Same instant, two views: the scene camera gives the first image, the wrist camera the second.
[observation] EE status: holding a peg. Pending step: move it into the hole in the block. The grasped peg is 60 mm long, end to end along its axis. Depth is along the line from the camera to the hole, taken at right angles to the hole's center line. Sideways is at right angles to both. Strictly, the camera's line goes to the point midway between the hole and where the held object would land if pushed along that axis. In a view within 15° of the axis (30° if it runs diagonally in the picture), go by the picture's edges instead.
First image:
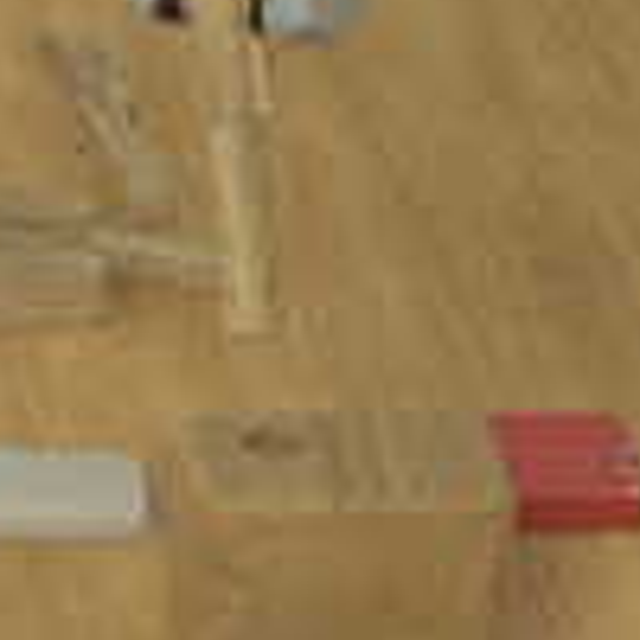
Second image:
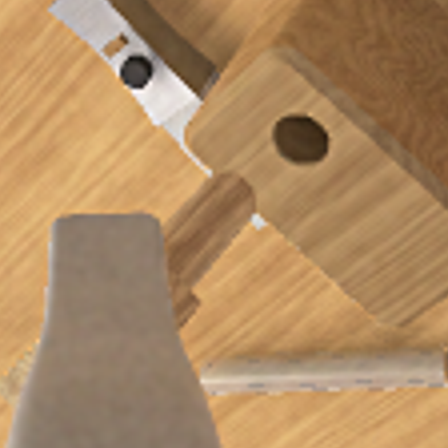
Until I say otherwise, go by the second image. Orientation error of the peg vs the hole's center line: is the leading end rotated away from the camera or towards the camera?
Away
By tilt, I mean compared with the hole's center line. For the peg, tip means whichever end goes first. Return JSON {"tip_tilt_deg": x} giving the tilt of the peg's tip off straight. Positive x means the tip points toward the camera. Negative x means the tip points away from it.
{"tip_tilt_deg": -10}
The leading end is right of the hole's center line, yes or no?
No
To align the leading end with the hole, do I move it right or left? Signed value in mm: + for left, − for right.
-4.7
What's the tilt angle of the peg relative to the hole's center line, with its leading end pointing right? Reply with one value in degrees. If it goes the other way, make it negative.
+5
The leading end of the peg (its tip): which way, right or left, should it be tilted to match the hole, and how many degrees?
Left, 5°
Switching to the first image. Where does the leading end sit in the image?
[255, 333]
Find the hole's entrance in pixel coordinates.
[273, 442]
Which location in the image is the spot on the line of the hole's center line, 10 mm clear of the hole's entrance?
[279, 381]
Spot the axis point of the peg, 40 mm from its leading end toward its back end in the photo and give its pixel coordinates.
[232, 58]
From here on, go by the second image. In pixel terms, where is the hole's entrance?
[301, 140]
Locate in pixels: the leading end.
[231, 195]
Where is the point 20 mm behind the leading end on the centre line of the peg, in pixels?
[181, 252]
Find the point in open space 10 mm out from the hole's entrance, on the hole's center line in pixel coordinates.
[280, 176]
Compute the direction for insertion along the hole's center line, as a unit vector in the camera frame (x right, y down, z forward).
[0.41, -0.48, 0.77]
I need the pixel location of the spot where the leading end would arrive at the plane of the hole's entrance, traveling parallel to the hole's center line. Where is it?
[272, 128]
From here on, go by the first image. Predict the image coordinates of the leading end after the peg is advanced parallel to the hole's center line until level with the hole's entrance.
[246, 449]
